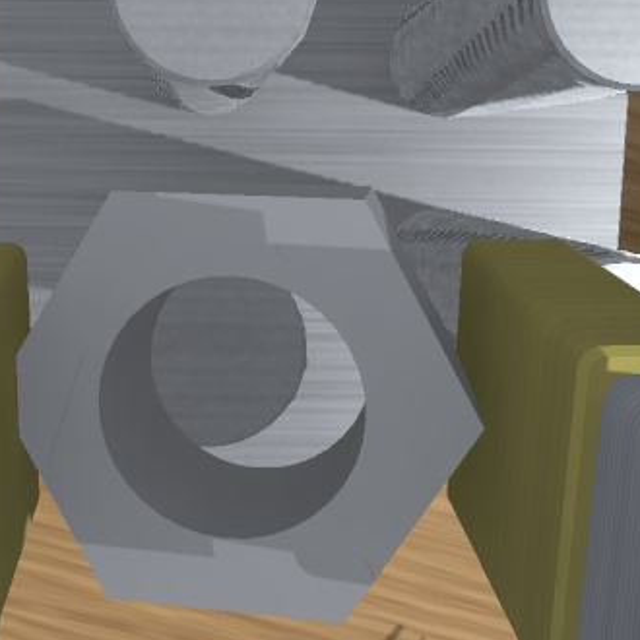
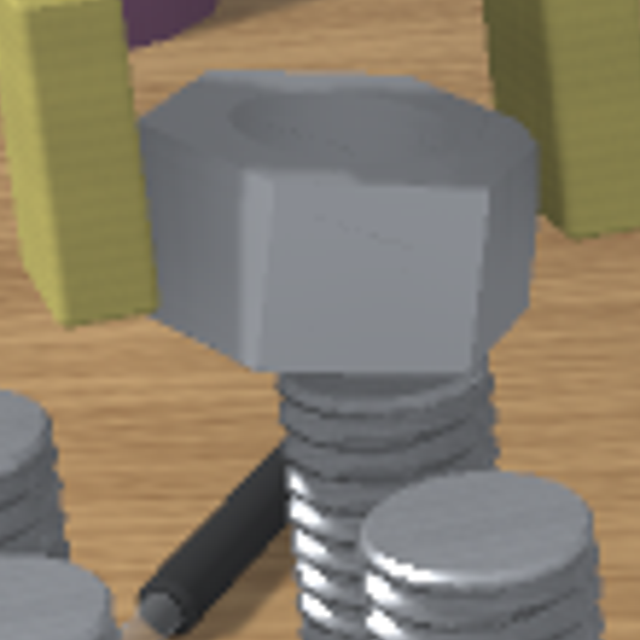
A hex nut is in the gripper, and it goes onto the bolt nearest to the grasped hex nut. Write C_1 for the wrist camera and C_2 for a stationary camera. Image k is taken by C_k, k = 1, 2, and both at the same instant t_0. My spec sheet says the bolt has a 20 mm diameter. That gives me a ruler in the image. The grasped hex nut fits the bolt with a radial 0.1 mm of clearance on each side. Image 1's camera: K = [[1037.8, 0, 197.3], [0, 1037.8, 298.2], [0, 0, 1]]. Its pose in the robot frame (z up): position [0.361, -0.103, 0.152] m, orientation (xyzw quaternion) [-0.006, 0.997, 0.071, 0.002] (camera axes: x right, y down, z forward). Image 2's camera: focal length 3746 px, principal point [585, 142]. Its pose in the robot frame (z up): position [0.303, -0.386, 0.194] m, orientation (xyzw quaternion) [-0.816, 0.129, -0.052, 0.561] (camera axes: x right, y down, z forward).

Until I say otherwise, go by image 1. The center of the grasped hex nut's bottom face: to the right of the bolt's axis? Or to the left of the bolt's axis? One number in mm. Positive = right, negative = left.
4.7
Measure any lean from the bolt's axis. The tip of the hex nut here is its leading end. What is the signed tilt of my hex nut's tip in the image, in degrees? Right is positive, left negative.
10.8°
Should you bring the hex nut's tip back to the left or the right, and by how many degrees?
The left, 10.8°
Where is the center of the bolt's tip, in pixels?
[207, 351]
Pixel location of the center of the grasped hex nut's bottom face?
[259, 360]
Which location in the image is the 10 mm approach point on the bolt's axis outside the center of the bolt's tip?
[207, 374]
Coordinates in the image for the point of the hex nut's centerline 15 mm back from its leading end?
[233, 403]
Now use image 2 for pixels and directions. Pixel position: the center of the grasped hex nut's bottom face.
[326, 308]
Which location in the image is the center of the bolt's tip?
[382, 356]
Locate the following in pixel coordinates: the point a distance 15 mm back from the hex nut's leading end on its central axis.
[343, 148]
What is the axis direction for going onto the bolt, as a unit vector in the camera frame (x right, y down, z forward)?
[0.06, 0.93, 0.37]
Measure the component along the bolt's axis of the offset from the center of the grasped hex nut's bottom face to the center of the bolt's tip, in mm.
5.7 mm
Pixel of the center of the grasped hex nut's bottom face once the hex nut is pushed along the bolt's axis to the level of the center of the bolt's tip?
[332, 366]
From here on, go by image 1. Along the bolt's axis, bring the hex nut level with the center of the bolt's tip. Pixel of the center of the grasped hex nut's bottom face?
[256, 348]
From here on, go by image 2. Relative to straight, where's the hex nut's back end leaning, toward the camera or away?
It's leaning away from the camera.
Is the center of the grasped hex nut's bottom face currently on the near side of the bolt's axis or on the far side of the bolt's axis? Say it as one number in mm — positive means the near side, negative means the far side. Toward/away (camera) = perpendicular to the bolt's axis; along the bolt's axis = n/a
1.2
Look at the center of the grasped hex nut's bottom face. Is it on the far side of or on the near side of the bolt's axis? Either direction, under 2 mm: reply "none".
none
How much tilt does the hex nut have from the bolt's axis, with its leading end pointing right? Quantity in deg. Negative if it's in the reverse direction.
-10.4
